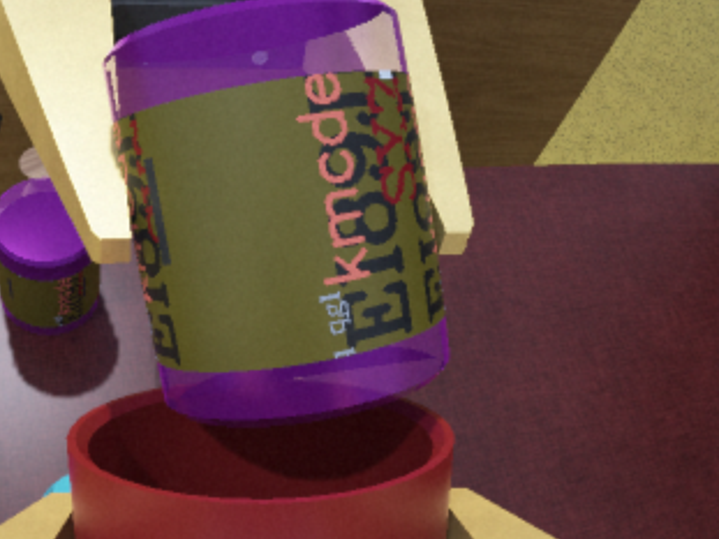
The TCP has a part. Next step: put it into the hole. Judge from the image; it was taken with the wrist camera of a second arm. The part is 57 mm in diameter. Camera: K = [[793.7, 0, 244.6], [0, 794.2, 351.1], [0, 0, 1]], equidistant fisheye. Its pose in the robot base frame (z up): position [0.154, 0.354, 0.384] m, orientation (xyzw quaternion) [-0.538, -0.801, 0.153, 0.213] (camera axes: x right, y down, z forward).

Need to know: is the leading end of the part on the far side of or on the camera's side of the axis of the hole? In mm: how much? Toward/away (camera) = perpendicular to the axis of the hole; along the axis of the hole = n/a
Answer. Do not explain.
16 mm to the far side

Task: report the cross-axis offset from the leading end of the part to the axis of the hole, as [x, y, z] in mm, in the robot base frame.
[13.5, -7.6, 9.5]

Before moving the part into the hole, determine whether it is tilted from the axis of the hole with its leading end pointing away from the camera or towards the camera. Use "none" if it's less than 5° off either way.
none

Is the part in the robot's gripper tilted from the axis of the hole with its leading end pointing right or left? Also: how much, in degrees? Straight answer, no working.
9° right

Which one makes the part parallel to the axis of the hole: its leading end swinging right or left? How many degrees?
9° left

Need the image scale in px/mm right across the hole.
5.5

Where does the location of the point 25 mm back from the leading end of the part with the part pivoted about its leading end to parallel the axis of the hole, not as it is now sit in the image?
[308, 255]

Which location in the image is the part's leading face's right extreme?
[438, 360]

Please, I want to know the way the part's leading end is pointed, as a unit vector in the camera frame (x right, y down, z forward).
[0.17, 0.96, 0.21]

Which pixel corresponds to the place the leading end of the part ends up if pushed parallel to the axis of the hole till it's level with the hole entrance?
[307, 402]

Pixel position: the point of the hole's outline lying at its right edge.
[431, 426]

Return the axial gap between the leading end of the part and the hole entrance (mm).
4

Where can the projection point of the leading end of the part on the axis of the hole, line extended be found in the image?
[260, 403]

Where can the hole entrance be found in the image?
[260, 426]

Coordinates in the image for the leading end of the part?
[308, 381]
